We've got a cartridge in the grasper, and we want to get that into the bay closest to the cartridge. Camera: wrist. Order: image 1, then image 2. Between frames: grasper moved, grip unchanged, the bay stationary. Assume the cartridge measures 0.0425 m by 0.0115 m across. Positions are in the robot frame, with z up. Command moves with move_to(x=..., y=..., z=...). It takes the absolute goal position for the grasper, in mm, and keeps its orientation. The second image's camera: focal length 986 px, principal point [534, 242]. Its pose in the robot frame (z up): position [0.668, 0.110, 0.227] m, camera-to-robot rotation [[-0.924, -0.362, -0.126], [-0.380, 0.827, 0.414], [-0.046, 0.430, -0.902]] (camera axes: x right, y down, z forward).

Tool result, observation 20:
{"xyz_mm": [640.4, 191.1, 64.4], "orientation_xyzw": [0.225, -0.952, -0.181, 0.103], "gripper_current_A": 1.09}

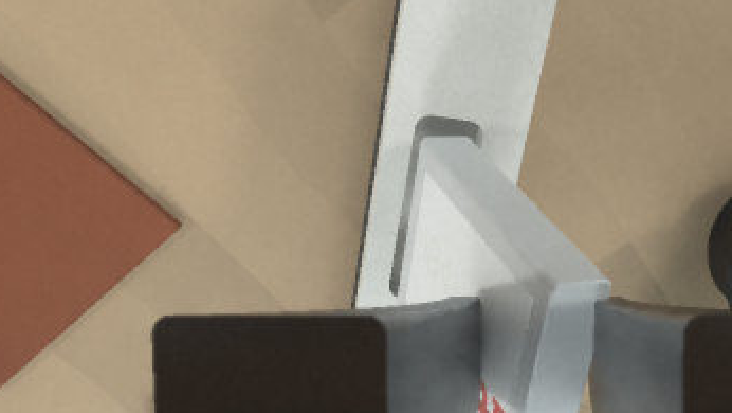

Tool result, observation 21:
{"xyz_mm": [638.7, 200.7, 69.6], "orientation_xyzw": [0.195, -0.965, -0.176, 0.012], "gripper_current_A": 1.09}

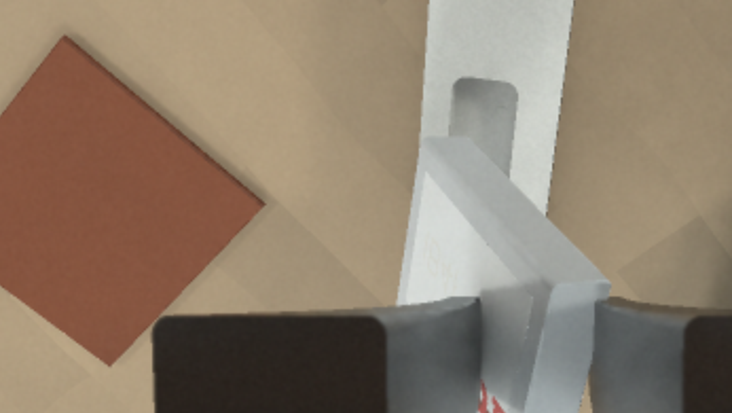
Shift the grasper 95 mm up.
move_to(x=638.7, y=200.7, z=164.6)
